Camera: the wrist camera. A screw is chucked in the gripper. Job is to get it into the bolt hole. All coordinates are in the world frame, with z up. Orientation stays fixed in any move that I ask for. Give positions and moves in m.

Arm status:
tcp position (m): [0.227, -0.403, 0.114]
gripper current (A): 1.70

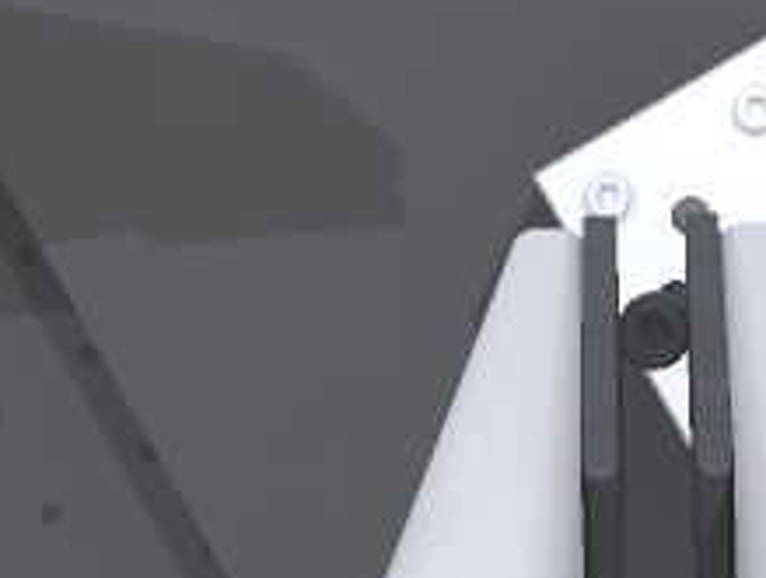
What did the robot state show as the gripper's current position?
[0.227, -0.403, 0.114]
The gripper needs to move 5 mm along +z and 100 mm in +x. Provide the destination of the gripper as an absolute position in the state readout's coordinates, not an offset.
[0.327, -0.403, 0.119]
